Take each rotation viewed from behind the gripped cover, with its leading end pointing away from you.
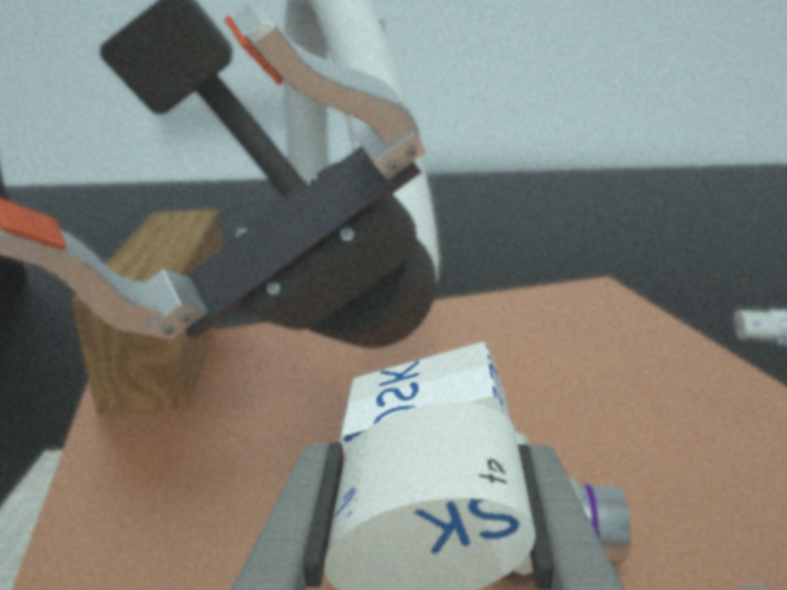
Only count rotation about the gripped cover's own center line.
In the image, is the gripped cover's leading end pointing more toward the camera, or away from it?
away

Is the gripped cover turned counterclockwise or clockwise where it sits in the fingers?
counterclockwise

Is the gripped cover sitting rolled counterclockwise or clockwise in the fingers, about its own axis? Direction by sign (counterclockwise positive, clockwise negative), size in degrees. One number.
18
